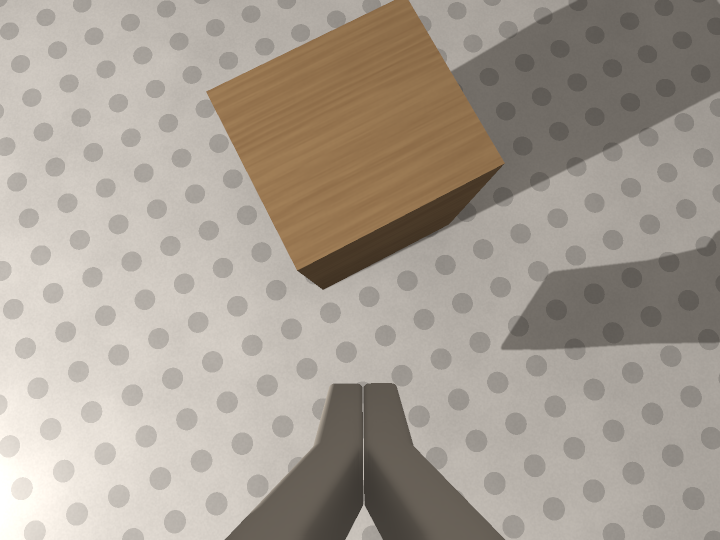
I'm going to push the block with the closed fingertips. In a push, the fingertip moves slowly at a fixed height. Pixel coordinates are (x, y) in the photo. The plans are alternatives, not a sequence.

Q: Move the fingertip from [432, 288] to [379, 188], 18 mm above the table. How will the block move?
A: It slides, and turns counterclockwise by about 10° (seen from above).

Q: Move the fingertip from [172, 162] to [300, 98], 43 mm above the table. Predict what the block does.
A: It slides, and turns clockwise by about 25° (seen from above).
